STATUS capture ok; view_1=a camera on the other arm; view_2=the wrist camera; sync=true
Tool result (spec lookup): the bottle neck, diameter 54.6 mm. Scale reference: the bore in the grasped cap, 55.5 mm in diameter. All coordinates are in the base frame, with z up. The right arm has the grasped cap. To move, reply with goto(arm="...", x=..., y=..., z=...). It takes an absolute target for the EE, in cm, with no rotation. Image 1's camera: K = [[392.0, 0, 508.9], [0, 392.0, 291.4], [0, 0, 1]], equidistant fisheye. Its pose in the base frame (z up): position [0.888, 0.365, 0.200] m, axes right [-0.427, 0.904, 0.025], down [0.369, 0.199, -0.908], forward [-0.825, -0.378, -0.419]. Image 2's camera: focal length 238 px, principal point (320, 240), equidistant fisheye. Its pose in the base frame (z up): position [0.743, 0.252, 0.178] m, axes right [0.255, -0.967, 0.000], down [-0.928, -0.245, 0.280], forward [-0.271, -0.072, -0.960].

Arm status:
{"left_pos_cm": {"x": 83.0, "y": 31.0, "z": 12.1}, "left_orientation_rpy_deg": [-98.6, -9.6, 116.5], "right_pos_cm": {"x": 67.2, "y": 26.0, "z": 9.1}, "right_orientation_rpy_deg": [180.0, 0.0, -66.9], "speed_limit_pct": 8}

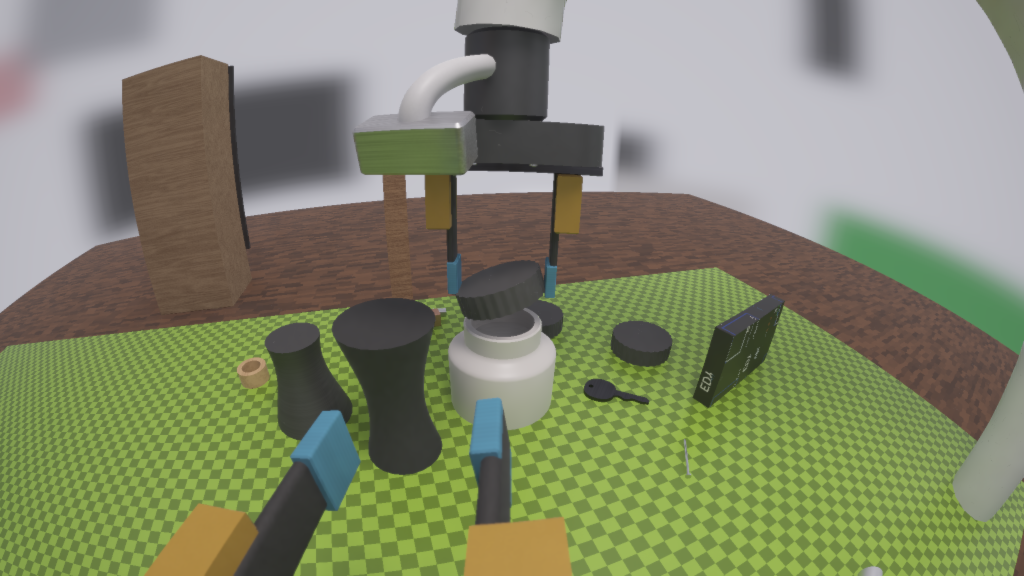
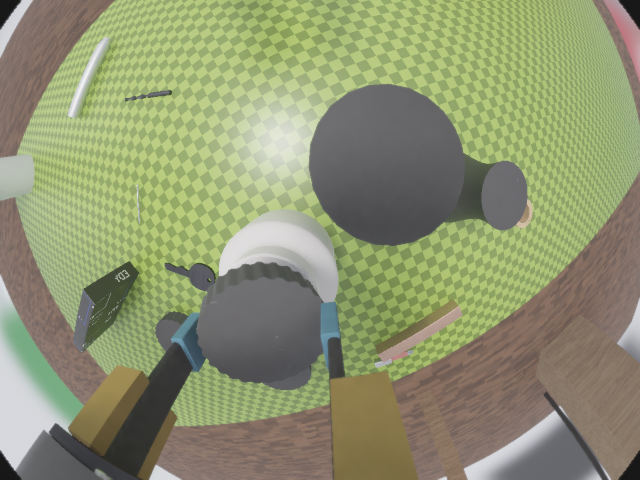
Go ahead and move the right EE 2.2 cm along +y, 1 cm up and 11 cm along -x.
goto(arm="right", x=56.2, y=28.2, z=10.1)

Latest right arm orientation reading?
[180.0, 0.0, -66.9]
